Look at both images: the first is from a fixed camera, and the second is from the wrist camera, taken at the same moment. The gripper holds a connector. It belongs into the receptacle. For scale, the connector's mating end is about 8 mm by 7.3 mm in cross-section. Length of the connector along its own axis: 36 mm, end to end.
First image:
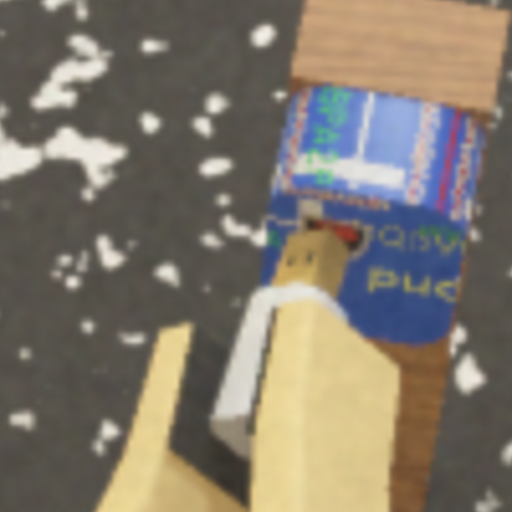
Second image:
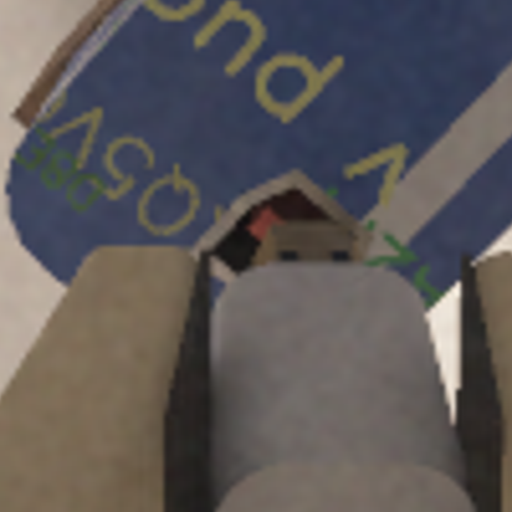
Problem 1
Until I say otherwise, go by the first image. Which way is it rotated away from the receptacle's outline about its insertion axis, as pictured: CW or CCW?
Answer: CCW
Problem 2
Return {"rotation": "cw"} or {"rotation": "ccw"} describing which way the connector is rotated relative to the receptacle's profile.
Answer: {"rotation": "ccw"}
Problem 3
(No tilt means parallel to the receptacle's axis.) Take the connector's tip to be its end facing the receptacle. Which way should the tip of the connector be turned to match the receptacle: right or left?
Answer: Left
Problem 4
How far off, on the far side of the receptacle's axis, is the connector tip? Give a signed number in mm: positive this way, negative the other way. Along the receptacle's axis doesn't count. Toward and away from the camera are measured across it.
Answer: +0.4
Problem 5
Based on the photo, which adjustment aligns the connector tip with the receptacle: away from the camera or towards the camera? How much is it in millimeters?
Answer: towards, 0.4 mm
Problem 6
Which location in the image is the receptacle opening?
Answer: (334, 236)
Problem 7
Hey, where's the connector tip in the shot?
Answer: (323, 242)
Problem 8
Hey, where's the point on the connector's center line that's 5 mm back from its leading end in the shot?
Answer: (314, 269)
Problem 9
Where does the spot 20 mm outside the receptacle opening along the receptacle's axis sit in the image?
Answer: (312, 345)
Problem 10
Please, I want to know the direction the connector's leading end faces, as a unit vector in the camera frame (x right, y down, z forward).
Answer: [0.28, -0.79, 0.55]
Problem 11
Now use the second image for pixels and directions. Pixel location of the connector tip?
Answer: (307, 269)
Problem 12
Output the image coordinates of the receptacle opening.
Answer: (289, 250)
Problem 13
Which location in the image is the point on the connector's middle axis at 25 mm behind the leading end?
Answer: (330, 461)
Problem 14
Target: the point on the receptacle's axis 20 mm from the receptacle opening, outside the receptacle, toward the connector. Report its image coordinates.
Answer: (269, 383)
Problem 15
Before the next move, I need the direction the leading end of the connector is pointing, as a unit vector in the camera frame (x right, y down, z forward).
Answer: [-0.08, -0.21, 0.97]
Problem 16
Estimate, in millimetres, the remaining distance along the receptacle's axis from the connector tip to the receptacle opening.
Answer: 1.3 mm
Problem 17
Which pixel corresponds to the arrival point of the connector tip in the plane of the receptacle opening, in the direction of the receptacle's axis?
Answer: (308, 261)
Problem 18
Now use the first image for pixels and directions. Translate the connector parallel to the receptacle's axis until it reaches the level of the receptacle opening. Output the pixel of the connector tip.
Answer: (324, 236)
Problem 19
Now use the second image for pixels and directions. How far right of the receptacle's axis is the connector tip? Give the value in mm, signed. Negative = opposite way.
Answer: +1.5
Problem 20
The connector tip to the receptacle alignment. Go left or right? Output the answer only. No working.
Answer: left
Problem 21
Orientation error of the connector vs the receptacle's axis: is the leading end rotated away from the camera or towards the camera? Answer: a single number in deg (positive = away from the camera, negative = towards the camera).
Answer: -1
